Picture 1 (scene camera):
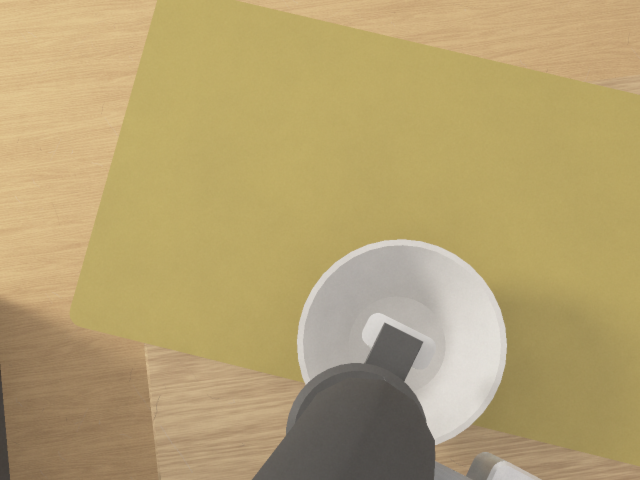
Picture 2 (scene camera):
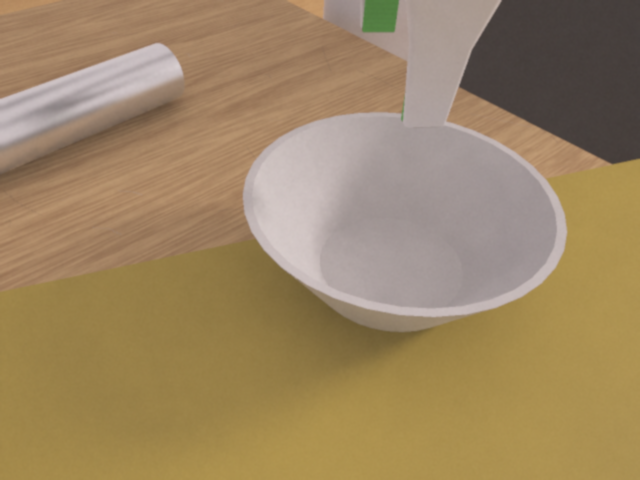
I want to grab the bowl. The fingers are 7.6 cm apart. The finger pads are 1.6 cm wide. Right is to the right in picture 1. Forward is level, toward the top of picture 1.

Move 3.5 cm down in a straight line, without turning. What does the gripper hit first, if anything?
Nothing
